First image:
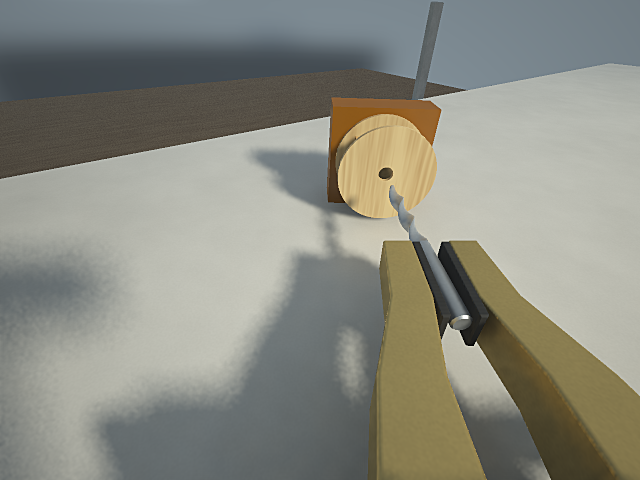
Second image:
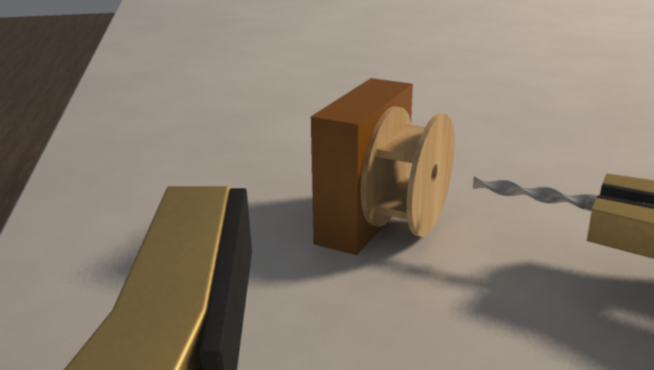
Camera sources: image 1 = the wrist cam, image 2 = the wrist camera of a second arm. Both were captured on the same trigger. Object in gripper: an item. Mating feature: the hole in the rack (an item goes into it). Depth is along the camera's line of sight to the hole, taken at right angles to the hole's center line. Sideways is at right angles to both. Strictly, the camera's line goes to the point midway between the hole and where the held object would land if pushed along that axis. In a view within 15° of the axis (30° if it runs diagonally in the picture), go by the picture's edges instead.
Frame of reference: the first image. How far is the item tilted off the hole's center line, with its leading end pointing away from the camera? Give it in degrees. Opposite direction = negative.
-1.1

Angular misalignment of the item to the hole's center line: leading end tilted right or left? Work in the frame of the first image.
Left

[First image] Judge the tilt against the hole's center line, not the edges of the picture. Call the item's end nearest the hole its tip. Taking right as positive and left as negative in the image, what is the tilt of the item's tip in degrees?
-2.1°
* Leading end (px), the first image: [392, 190]
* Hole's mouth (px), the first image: [385, 174]
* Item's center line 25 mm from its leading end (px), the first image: [408, 222]
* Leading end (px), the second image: [473, 182]
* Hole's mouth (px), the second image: [434, 173]
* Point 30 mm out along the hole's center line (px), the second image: [514, 188]
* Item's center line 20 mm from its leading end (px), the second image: [529, 192]
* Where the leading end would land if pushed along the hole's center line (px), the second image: [434, 175]
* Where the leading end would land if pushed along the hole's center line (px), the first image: [385, 175]

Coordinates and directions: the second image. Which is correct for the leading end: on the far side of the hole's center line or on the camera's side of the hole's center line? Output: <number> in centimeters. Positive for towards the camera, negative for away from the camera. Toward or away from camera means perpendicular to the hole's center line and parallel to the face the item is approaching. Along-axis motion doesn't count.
-0.03
